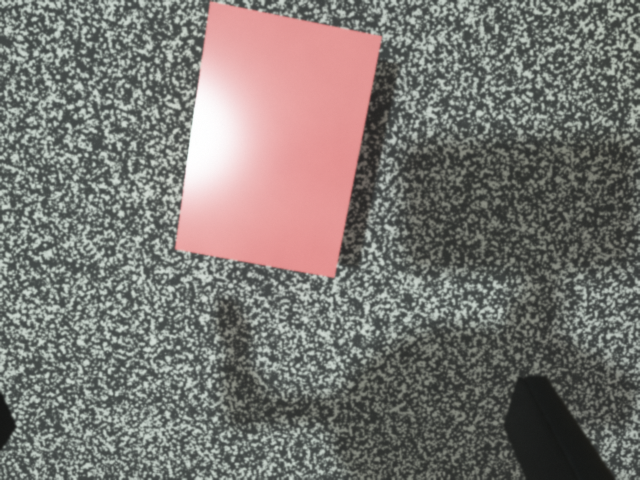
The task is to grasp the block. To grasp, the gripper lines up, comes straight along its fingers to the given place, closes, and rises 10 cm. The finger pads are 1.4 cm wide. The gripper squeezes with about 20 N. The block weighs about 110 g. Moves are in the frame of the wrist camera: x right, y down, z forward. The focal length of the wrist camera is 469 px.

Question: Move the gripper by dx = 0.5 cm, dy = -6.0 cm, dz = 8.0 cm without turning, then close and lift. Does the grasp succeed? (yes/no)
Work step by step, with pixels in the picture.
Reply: Open fingertips: (166, 160) and (434, 162)
Their height above the table: 0.6 cm
Way in: clear.
The fingers overlap it by 3.0 cm from their tips.
Width at the pads: 5.3 cm
Once gripped, the pads press on it about 5° from head-on.
Weight: about 110 g
Center of mass: (278, 148)
The pads can hold that.
Answer: yes

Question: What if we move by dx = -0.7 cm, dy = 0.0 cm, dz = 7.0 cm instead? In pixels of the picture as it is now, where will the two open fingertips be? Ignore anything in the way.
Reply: (122, 331) and (406, 331)

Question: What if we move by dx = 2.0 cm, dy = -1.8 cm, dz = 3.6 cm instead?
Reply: (170, 288) and (531, 289)
